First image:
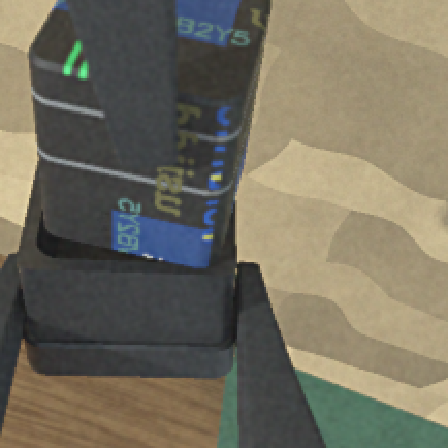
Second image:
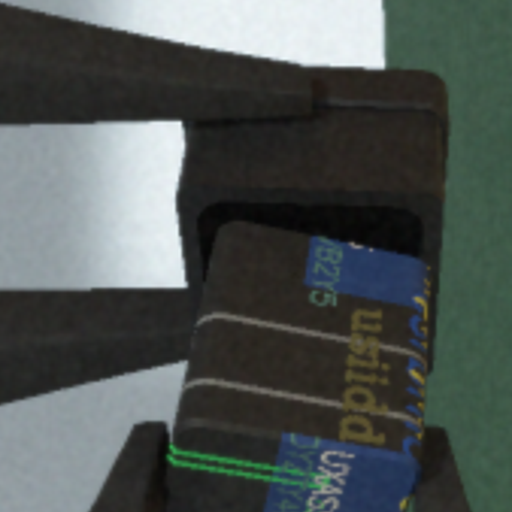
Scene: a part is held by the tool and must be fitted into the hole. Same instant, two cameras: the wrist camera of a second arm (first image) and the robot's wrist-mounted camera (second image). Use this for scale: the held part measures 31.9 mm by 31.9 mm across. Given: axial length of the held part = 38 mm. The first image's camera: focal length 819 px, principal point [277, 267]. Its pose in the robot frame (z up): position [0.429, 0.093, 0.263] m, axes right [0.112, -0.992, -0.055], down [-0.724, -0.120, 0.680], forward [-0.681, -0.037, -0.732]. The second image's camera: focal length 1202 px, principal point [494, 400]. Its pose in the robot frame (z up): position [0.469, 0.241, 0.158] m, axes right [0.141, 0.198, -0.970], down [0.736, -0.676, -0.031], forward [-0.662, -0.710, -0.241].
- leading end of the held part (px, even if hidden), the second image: [311, 310]
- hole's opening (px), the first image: [134, 196]
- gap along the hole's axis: 0.16 cm
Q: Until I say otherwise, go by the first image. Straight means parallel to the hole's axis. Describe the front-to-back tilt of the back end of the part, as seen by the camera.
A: Leaning toward the camera
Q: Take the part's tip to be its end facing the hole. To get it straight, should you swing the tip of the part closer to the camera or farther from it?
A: closer
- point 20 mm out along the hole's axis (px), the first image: [132, 111]
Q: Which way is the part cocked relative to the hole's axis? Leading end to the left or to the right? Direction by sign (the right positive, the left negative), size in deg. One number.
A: -2
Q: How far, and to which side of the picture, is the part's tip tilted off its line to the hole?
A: 2° to the left
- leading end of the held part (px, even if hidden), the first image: [149, 192]
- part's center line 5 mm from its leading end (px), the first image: [150, 173]
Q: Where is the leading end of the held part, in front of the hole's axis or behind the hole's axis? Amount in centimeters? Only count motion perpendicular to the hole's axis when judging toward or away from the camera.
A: 0.05 cm in front
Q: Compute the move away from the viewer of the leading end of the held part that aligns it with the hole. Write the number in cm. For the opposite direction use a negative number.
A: +0.05
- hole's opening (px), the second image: [313, 290]
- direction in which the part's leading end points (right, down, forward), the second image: [0.00, -0.76, 0.65]
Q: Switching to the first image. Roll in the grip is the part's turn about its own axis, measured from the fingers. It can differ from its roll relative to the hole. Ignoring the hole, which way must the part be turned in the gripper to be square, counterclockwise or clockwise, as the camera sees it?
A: It must be turned counterclockwise in the gripper.
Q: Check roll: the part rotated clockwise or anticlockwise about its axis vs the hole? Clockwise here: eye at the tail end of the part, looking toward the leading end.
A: clockwise
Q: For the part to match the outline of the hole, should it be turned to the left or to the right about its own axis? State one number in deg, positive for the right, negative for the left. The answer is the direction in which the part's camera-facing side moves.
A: +11
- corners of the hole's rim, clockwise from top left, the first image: [56, 136], [221, 144], [222, 264], [32, 257]
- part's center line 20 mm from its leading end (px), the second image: [298, 409]
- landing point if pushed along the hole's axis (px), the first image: [149, 198]
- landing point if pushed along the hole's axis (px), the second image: [312, 303]
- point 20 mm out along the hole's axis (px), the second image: [307, 383]
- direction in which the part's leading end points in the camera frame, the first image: [-0.15, 0.62, 0.77]
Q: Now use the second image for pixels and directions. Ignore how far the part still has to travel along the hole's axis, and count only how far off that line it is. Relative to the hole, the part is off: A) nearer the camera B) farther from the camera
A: B
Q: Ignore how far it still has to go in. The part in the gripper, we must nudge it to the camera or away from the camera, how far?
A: To the camera, 2.9 mm.
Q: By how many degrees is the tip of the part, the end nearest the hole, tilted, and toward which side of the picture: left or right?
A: 3° to the right
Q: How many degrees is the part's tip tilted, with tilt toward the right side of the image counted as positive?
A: 3°
